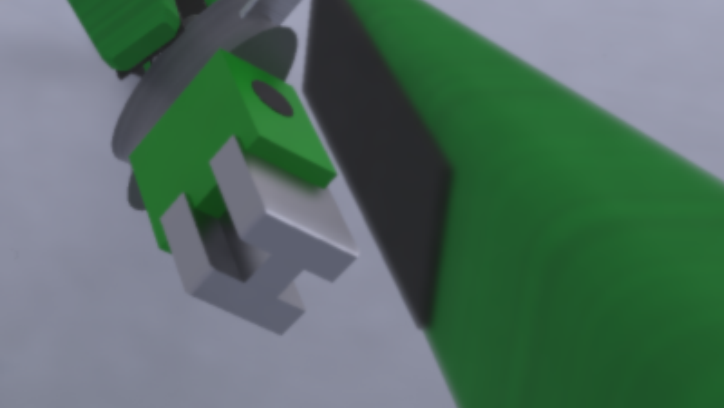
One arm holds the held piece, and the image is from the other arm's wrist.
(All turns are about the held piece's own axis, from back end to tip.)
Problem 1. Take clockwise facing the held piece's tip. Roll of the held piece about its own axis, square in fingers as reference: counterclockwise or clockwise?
counterclockwise
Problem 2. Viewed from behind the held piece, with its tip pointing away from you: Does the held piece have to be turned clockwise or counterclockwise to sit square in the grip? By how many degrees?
16.7° counterclockwise
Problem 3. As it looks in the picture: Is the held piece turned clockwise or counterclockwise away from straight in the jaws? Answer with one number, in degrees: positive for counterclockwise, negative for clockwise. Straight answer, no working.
16.7
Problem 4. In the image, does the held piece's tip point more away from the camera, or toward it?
toward
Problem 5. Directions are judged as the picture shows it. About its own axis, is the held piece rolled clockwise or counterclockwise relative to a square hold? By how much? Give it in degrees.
16.7° counterclockwise
